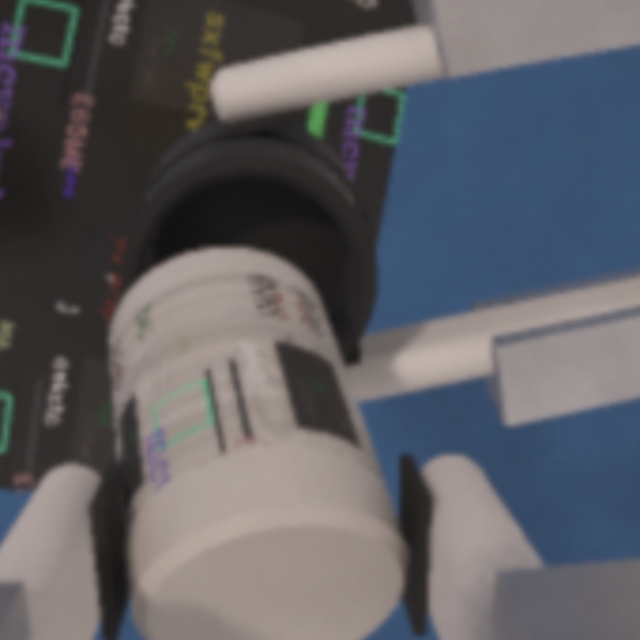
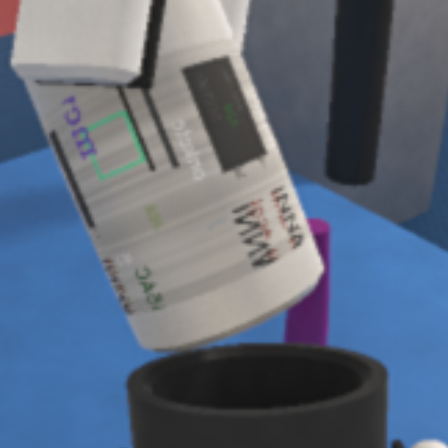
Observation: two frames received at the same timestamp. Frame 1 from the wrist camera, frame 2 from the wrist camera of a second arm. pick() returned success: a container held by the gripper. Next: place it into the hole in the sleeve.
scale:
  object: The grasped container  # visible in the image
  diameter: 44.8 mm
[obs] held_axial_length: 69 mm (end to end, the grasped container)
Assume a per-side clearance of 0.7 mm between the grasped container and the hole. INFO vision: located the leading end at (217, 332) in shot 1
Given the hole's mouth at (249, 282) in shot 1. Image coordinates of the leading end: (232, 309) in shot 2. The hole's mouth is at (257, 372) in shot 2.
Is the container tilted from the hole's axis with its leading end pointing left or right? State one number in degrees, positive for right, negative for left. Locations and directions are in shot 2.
20
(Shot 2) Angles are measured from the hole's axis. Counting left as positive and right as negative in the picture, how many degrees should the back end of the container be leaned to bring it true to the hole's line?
-20°
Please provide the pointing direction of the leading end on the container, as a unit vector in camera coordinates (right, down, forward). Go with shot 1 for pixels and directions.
[-0.18, -0.64, 0.75]
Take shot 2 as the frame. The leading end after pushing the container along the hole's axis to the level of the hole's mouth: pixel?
(235, 363)
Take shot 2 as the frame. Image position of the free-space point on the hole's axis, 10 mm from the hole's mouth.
(255, 327)
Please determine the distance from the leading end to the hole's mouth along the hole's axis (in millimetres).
12.6 mm
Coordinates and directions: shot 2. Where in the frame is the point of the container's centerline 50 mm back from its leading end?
(146, 101)
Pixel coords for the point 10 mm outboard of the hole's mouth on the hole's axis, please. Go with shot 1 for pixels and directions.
(248, 297)
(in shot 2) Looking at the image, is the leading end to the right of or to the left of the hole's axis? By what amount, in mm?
Left, 4.8 mm
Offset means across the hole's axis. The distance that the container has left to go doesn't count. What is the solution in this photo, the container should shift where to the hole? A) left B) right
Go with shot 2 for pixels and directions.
B
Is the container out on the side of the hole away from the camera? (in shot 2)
Yes
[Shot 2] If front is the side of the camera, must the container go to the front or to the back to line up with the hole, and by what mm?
To the front, 8.2 mm.
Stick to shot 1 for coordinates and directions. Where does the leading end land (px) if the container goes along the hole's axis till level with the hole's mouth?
(219, 311)
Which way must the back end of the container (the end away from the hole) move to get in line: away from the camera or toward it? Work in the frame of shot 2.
Away from the camera
